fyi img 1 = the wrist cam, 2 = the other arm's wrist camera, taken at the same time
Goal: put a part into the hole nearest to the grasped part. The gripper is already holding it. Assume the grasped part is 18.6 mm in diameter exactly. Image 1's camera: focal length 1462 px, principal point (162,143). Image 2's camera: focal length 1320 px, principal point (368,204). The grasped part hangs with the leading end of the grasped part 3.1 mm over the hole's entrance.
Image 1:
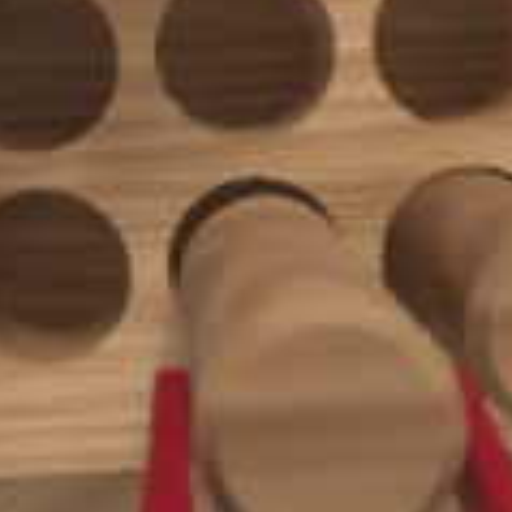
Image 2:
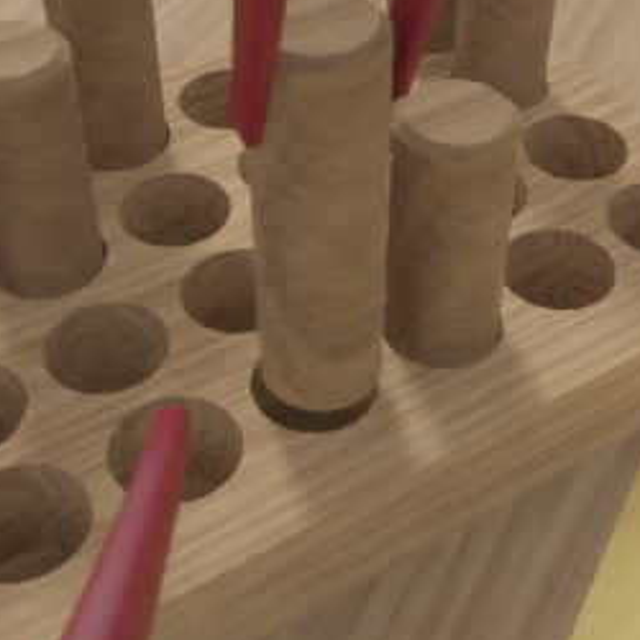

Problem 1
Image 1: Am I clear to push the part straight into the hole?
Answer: Not yet. Shift the part 0.7 mm to the left and 0.8 mm toward the top of the picture. Then push it straight in.
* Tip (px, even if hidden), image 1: (264,278)
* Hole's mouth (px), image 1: (256,266)
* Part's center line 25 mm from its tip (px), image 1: (283,323)
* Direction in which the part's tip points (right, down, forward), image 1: [0.00, -0.07, 1.00]
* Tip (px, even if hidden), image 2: (321,370)
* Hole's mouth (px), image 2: (314,382)
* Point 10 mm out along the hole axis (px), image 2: (314,337)
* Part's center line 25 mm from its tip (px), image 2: (320,251)
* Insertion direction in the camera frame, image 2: [-0.02, 0.75, 0.66]
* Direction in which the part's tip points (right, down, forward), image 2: [-0.02, 0.75, 0.66]
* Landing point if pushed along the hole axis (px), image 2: (321,384)
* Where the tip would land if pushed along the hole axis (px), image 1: (262,273)
